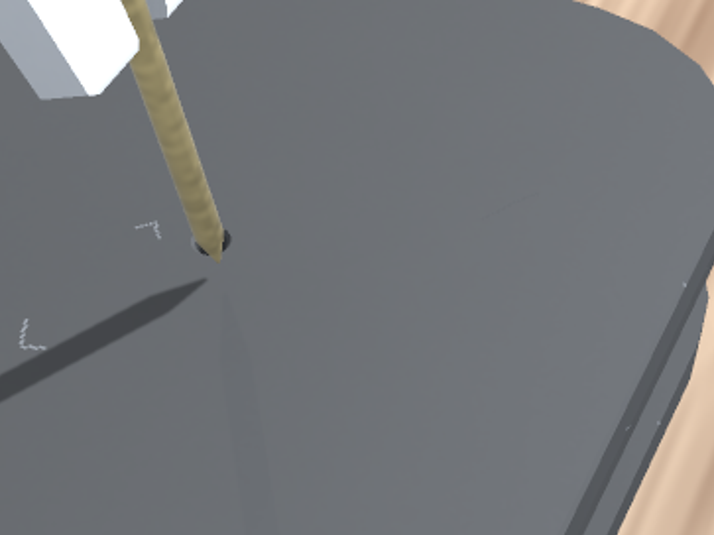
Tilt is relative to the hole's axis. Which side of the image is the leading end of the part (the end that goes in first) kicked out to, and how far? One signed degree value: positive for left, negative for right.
-6.1°
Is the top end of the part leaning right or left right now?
Left
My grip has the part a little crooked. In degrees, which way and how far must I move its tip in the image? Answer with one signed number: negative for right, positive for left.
6.1°
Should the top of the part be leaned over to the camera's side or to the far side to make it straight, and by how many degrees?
To the far side, 8.5 degrees.
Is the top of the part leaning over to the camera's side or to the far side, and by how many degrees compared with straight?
To the camera's side, 8.5 degrees.
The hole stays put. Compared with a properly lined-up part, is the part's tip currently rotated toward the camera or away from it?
The tip is rotated 8.5° away from the camera.
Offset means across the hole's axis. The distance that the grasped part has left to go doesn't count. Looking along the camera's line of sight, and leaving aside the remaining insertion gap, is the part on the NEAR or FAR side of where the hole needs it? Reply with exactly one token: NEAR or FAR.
NEAR
